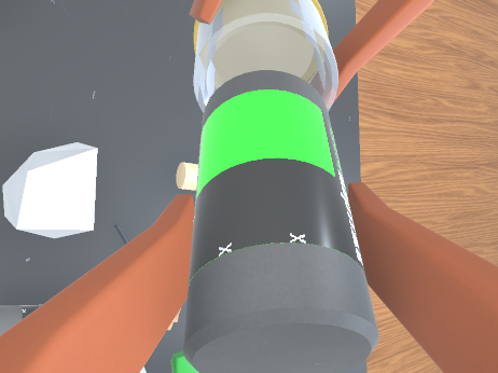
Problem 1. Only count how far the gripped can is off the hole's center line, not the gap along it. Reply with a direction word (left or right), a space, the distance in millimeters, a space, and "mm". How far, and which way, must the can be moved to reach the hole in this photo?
right 1.8 mm
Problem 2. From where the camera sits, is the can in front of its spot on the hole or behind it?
behind
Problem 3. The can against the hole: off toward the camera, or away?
away
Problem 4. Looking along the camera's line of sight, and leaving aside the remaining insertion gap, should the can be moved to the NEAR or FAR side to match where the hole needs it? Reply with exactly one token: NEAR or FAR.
NEAR
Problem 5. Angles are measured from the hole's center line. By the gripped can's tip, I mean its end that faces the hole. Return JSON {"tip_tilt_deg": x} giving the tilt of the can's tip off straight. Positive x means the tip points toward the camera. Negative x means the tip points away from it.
{"tip_tilt_deg": 1.8}
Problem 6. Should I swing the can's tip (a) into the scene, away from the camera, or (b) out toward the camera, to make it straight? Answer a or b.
a
